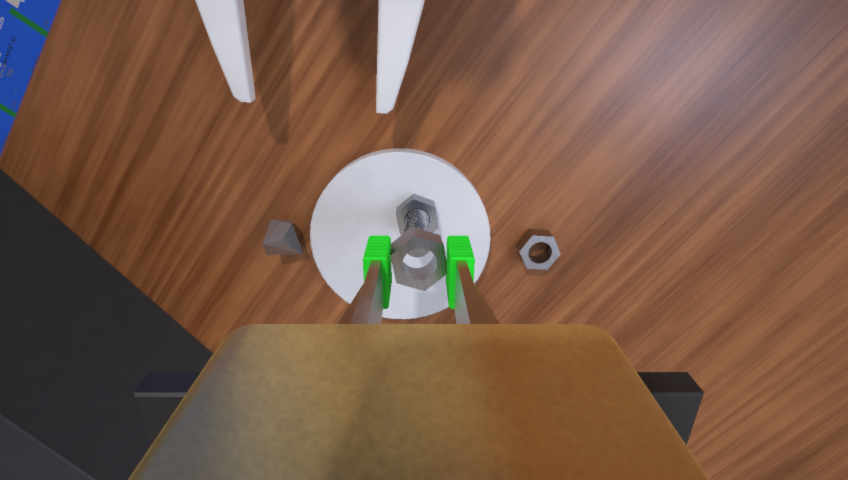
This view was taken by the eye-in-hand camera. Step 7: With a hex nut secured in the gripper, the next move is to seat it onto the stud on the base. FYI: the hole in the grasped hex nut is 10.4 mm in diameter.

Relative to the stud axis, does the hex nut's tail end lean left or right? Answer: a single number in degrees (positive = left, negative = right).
-5

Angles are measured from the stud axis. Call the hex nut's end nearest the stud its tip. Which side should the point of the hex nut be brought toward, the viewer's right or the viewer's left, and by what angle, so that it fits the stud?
The viewer's right, 5°

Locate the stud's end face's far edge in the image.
[416, 257]

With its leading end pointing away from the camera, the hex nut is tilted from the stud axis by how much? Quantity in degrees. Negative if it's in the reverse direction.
0

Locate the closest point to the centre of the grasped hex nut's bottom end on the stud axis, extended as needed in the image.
[416, 263]

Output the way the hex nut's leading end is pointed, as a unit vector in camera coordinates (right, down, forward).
[-0.10, -0.37, 0.92]

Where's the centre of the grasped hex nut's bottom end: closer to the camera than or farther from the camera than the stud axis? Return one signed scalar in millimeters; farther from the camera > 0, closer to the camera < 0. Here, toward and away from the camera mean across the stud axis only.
-3.7

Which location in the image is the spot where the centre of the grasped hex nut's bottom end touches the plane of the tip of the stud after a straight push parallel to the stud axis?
[417, 235]

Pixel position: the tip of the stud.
[417, 245]

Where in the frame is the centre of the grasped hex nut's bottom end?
[417, 252]

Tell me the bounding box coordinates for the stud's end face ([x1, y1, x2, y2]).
[403, 232, 430, 257]
